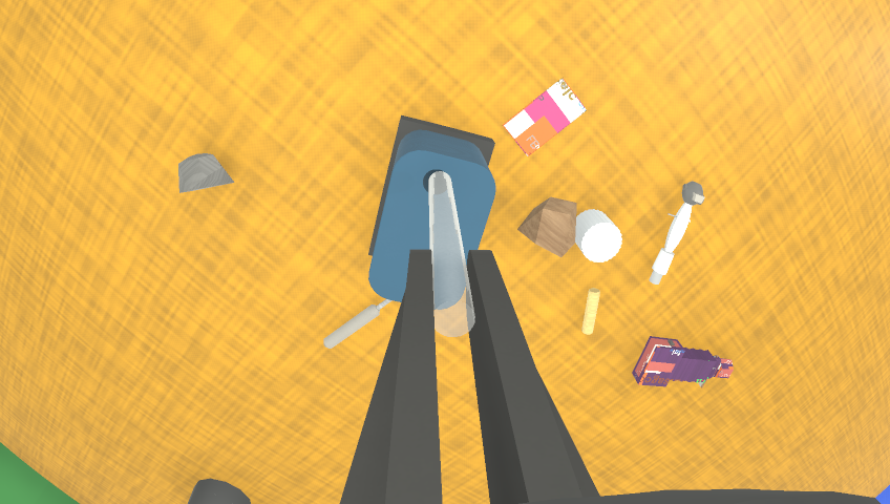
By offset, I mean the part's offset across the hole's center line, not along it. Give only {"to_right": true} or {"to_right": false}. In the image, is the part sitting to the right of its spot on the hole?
{"to_right": true}

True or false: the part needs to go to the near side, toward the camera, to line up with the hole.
False

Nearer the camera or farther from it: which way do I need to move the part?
Farther from it.
